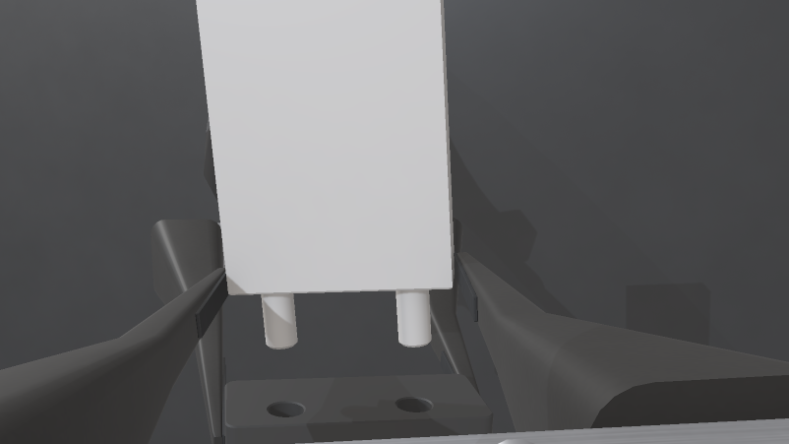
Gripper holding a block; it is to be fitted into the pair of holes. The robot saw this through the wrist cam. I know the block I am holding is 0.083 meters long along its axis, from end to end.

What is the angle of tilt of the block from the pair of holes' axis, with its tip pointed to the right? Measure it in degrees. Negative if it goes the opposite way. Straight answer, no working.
+5
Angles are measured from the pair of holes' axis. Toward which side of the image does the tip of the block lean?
Right
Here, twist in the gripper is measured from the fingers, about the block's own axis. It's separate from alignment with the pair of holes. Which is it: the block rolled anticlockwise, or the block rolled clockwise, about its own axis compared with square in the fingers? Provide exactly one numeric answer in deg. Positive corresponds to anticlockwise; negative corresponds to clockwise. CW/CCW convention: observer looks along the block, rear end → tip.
-8
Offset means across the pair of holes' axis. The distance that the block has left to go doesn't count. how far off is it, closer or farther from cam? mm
closer, 3.3 mm
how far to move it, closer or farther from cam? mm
farther, 3.3 mm
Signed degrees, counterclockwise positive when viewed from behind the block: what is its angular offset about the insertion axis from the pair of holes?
-17
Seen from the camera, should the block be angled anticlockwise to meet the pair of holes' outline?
Yes
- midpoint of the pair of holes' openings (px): (350, 406)
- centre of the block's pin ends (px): (347, 344)
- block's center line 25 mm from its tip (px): (338, 224)
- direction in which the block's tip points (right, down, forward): [0.08, 0.97, 0.24]
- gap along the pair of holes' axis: 15.4 mm
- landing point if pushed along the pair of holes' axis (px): (346, 412)
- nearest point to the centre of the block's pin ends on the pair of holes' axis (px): (352, 338)
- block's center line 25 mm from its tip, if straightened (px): (350, 225)
